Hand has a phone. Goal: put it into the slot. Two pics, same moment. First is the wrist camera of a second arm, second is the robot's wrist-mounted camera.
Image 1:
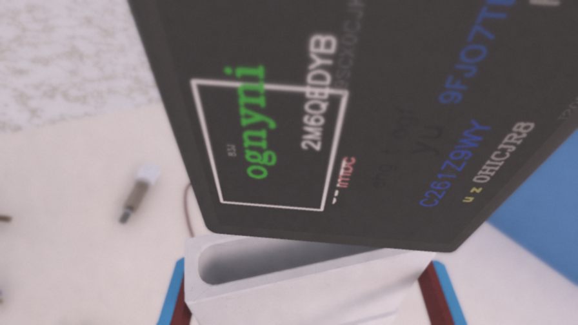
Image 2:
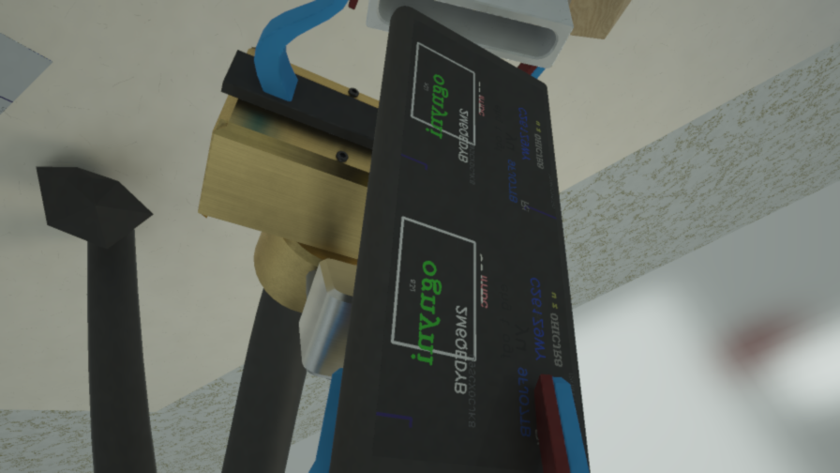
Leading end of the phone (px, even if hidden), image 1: (329, 226)
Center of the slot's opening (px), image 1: (313, 242)
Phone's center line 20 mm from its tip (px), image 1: (344, 169)
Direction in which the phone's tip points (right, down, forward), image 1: [-0.03, 0.65, 0.76]
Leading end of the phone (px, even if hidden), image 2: (473, 56)
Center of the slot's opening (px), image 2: (469, 26)
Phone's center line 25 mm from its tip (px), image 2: (474, 117)
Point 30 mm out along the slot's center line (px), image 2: (470, 92)
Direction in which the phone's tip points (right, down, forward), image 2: [0.06, -0.87, 0.49]
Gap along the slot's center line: 10.2 mm
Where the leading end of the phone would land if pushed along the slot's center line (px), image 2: (473, 35)
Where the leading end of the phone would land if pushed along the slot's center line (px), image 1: (325, 249)
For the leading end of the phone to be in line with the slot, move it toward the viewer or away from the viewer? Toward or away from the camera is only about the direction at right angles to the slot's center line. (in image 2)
Toward
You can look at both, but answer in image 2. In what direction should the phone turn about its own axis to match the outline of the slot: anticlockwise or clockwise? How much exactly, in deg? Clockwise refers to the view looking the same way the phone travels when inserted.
18° anticlockwise
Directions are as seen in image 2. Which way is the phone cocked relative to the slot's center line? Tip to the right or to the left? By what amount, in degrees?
1° right
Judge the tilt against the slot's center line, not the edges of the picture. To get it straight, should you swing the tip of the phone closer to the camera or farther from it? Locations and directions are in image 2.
farther
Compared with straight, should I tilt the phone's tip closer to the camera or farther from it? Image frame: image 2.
Farther from the camera.
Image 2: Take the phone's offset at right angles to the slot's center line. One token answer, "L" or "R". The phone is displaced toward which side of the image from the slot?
R
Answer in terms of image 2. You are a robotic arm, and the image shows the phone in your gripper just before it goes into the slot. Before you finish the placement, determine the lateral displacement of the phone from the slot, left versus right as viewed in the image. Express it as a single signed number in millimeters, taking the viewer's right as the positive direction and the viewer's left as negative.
+1.2 mm
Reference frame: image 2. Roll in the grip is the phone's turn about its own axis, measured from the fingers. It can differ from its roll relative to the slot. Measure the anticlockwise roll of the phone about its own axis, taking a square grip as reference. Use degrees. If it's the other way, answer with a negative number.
-30
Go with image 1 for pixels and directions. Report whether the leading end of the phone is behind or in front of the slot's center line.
In front
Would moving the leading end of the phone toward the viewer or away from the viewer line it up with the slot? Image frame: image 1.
Away
